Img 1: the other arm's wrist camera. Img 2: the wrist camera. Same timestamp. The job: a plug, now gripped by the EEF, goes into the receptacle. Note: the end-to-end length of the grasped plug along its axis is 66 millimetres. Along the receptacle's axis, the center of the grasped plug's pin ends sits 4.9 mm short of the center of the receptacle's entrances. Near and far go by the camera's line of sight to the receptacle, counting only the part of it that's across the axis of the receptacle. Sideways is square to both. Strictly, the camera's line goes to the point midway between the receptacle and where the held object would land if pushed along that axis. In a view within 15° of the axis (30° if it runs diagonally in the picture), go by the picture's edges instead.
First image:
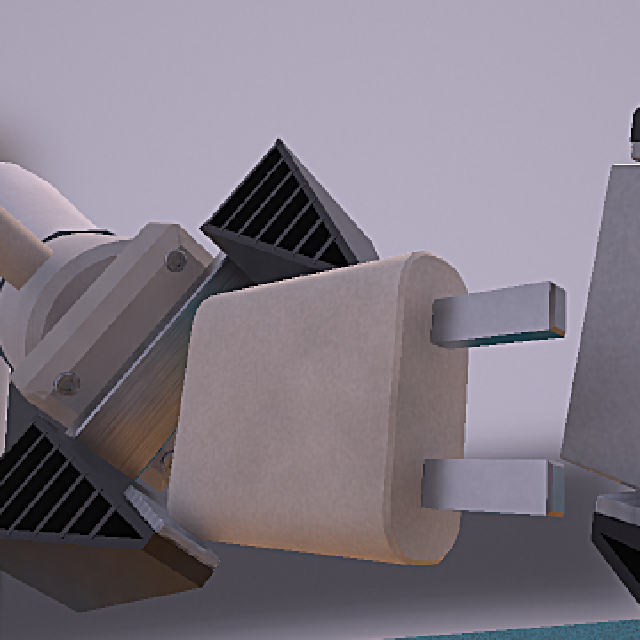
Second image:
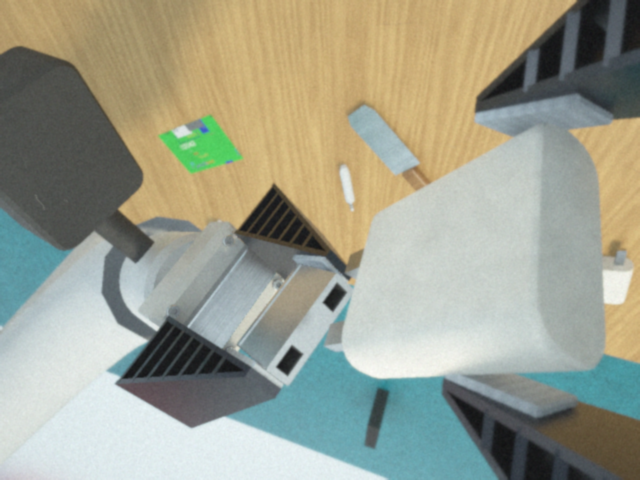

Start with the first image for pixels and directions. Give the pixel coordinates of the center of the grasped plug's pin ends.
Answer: (559, 395)

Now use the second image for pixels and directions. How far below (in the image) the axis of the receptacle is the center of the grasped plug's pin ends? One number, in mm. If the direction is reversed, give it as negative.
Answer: -10.3

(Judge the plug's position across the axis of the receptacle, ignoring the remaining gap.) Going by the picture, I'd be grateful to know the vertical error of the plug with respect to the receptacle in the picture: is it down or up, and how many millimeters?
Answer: Up, 10.3 mm

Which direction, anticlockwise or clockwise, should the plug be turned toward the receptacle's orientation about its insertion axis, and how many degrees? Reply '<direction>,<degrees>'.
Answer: clockwise,11

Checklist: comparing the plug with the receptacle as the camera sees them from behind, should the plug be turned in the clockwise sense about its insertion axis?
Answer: Yes

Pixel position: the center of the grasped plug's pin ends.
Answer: (342, 301)

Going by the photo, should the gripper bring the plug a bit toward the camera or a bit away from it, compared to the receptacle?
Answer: A bit toward the camera, 2.2 mm.

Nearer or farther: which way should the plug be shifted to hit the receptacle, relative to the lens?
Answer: Nearer

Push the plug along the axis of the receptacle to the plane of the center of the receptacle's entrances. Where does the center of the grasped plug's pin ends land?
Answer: (332, 297)

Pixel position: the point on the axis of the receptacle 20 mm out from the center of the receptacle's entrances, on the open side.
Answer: (354, 349)

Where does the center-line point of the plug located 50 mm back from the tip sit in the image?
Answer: (489, 255)

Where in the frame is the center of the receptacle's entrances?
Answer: (312, 328)

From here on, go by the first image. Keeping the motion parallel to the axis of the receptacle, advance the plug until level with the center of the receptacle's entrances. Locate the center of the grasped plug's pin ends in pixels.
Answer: (591, 406)

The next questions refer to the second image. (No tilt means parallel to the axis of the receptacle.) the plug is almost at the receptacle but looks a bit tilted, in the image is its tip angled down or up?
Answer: its tip is angled down.

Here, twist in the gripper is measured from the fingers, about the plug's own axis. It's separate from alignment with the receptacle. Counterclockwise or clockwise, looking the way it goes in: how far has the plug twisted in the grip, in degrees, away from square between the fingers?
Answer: clockwise, 24 degrees

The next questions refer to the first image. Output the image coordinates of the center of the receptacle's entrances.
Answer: (611, 317)

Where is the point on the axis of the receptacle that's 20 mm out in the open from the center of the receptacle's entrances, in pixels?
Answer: (490, 293)

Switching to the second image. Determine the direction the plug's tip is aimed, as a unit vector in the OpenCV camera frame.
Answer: [-0.50, 0.29, 0.81]

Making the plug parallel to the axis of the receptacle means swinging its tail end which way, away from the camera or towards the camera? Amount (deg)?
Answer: away, 10°

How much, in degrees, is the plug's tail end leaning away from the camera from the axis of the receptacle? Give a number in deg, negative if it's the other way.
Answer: -10
